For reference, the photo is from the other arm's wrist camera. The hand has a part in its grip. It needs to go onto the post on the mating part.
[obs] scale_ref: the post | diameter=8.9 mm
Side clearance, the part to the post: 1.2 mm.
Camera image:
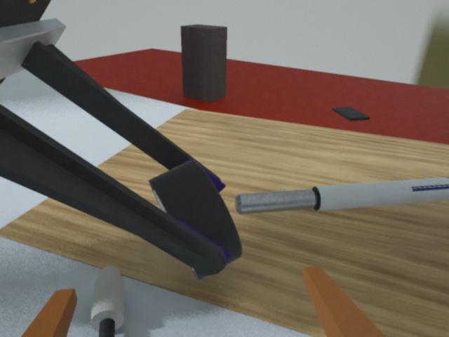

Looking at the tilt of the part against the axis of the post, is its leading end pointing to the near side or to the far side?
far side
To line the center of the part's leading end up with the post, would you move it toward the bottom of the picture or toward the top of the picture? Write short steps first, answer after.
Leading end at (215, 207), post at (235, 204)
Gap along the axis ≈ 9.4 mm
Pushed straight on, it lands at (236, 206)
Its miss has a component of 1.9 px toward the bottom of the picture
Scale that way ≈ 2.33 px/mm
Offset = 1.9 / 2.33 = 0.8 mm
Answer: up
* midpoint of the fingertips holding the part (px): (219, 223)
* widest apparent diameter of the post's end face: 13 px
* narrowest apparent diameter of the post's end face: 2 px
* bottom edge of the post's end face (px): (236, 211)
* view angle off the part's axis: 80 degrees
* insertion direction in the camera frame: [0.99, -0.06, 0.15]
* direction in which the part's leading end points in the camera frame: [0.87, -0.43, 0.25]
